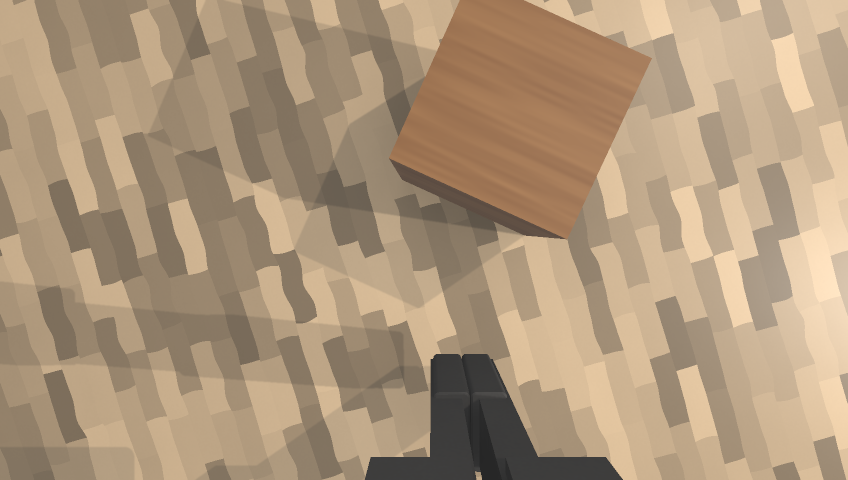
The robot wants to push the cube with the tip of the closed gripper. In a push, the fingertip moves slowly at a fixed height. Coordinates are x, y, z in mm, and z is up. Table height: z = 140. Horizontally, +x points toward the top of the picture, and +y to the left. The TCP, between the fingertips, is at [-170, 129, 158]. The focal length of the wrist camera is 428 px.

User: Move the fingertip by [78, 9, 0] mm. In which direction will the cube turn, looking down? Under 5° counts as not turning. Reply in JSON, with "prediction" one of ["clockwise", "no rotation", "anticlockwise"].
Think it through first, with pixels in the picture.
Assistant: The push goes from [461, 384] to [436, 160].
In the picture, it goes mostly up.
The center of mass is at [502, 130]. Projected to the push's height, it's at [498, 136].
The push's line passes left of the center of mass.
Pushing up, left of the center of mass, turns it clockwise.
Answer: {"prediction": "clockwise"}

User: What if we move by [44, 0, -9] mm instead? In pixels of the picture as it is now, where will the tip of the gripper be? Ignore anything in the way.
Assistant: [460, 255]

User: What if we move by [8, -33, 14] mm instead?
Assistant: [568, 375]
